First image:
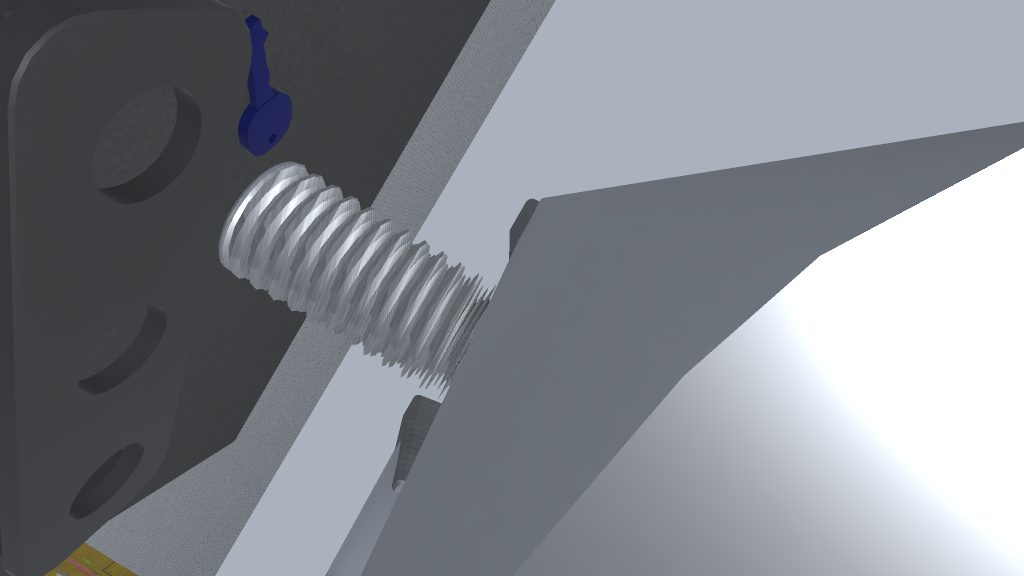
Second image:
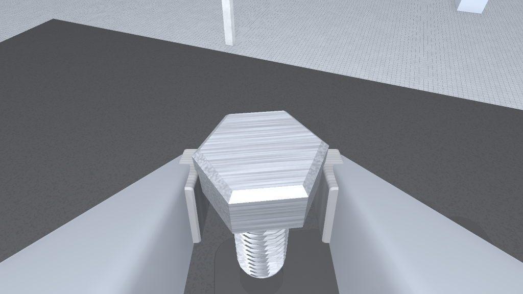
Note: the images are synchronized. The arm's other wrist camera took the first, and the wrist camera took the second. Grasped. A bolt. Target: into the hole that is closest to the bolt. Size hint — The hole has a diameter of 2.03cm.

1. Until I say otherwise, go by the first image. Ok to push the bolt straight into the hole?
Yes. It's lined up and straight, so slide it straight in.
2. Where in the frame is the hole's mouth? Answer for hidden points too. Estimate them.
(151, 146)
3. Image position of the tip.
(261, 214)
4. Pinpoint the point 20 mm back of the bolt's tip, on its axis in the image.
(373, 283)
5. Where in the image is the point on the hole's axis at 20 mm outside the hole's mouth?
(262, 214)
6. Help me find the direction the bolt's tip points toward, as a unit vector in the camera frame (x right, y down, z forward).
[-0.85, -0.52, 0.00]
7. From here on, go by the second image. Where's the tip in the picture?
(261, 254)
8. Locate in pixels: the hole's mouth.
(261, 274)
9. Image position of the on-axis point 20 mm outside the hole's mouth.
(261, 254)
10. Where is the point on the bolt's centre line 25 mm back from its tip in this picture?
(261, 222)
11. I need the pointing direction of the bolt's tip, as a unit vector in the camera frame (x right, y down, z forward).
[0.00, 0.71, 0.71]
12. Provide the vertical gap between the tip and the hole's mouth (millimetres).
19.9
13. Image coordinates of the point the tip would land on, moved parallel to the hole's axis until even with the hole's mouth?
(261, 274)
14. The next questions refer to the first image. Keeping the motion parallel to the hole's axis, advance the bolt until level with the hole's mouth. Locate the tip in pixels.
(151, 146)
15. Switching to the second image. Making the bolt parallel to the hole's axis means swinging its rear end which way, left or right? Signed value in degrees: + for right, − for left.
0
